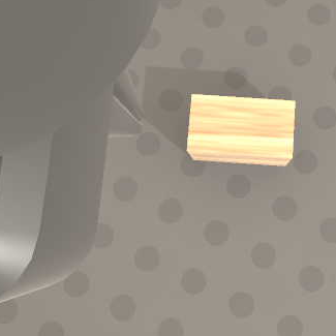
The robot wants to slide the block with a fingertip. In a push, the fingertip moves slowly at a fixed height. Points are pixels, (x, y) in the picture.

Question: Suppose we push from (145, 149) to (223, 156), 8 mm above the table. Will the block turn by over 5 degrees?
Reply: Yes.
